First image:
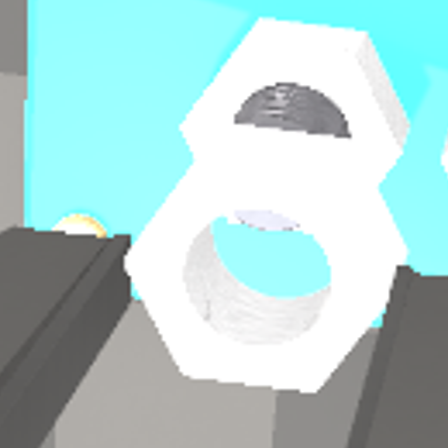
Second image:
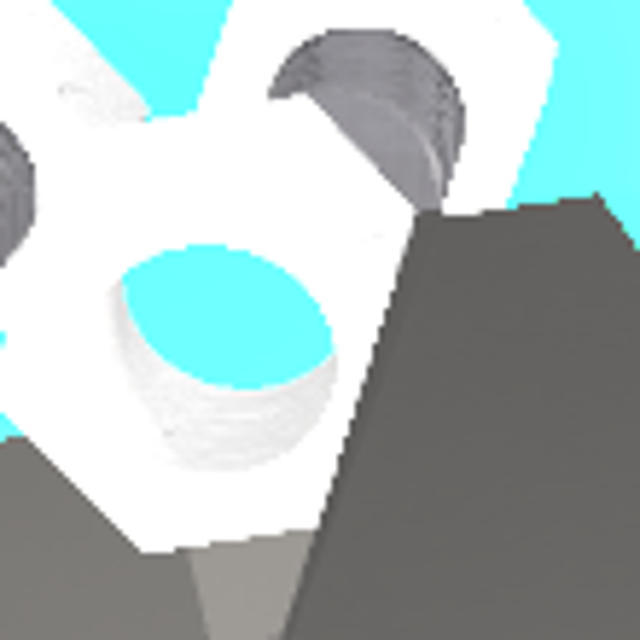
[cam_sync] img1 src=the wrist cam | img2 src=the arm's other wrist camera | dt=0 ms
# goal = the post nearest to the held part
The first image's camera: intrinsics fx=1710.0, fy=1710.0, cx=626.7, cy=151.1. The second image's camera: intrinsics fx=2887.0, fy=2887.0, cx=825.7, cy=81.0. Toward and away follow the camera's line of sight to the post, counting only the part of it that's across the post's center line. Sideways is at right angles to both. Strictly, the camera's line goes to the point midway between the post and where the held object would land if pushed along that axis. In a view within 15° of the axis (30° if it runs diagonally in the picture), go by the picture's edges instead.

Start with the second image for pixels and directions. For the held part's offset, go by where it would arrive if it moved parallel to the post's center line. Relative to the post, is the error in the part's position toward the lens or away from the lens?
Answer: Away from the lens
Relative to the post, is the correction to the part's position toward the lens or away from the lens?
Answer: Toward the lens
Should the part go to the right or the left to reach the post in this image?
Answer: The right
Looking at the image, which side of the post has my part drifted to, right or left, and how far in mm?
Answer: Left, 2.4 mm
